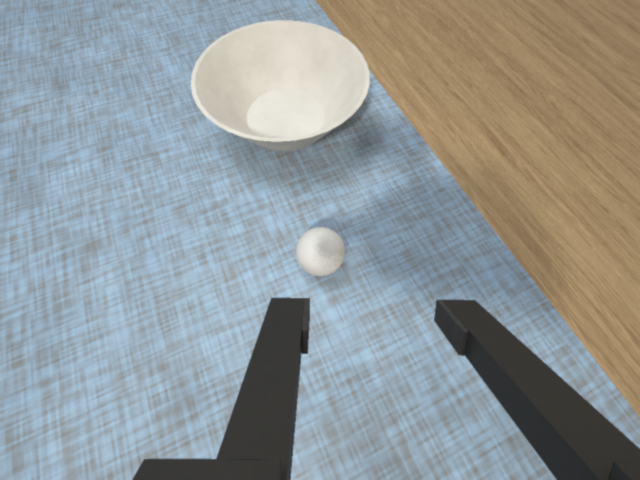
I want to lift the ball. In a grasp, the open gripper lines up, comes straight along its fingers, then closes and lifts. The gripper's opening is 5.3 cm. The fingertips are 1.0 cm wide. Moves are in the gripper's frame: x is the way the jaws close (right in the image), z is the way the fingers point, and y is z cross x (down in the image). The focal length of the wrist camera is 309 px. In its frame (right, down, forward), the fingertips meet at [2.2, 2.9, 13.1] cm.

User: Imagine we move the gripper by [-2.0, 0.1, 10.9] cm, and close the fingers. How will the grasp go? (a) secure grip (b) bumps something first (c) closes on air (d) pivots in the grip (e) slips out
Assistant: a

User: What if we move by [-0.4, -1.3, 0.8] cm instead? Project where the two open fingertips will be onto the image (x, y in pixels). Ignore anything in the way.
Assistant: [301, 273] and [422, 274]

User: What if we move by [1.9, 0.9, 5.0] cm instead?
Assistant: [344, 283] and [434, 284]

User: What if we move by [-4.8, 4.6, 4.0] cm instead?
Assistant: [229, 347] and [319, 348]

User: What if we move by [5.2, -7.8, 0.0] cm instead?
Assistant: [456, 112] and [602, 114]
